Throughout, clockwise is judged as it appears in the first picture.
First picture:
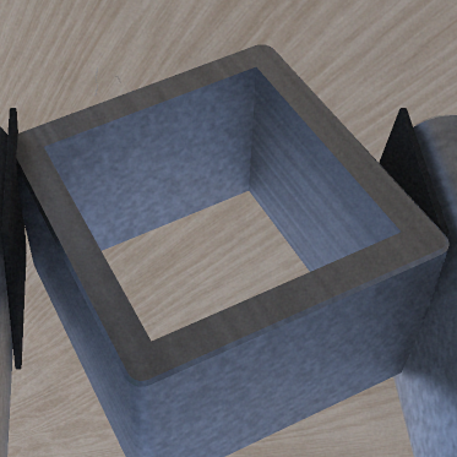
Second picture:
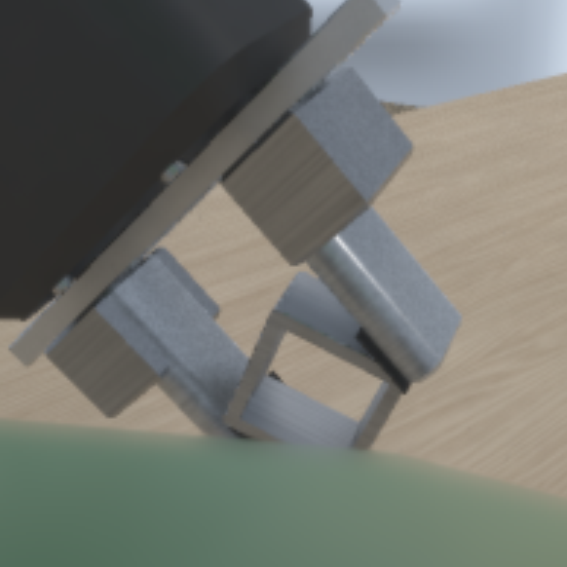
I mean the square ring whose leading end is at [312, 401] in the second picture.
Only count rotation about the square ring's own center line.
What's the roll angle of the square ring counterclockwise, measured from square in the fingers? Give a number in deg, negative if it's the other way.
23

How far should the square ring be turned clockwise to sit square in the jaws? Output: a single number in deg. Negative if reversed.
23
